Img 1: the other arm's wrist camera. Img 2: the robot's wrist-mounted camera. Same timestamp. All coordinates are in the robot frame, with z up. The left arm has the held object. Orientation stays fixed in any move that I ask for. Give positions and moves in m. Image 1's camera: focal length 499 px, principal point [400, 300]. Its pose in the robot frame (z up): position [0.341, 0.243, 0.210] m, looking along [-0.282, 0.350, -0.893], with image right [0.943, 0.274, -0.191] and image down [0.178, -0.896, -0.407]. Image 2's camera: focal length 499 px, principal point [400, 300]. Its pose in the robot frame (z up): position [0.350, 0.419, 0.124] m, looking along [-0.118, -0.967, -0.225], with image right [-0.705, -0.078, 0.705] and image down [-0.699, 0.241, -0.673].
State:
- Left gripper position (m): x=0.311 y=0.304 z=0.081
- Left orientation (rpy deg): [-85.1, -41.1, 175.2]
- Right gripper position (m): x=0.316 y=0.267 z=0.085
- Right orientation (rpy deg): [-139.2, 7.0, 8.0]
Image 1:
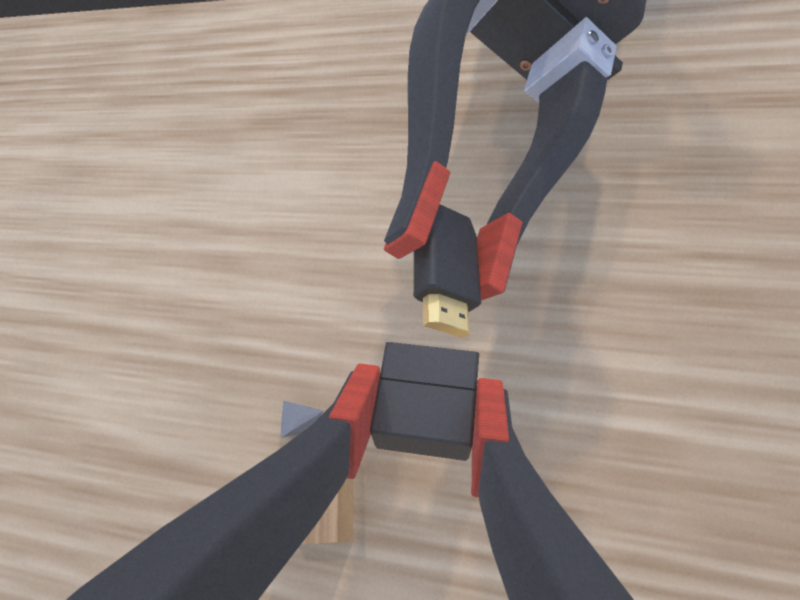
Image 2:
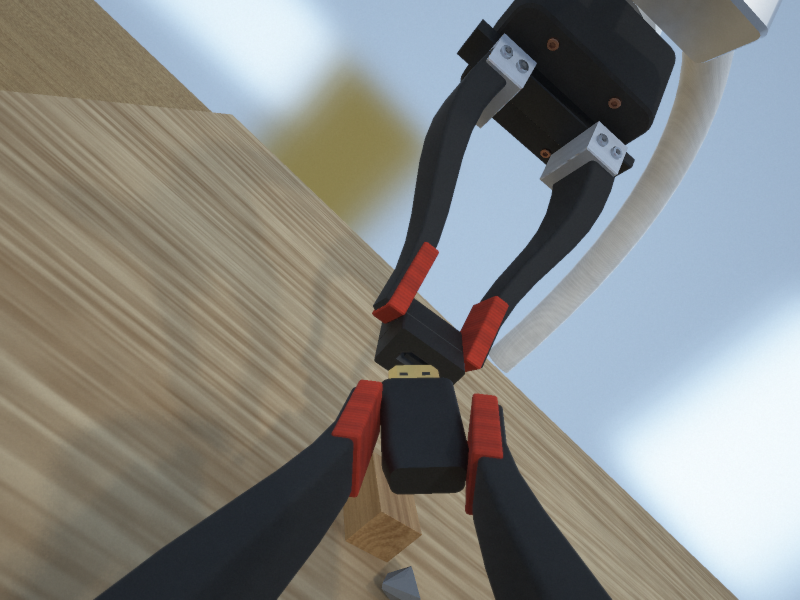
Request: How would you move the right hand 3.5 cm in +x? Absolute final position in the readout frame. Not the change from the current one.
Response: x=0.351 y=0.267 z=0.085
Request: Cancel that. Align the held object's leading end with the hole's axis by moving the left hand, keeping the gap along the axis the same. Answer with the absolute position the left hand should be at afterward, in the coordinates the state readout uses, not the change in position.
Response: x=0.307 y=0.303 z=0.079
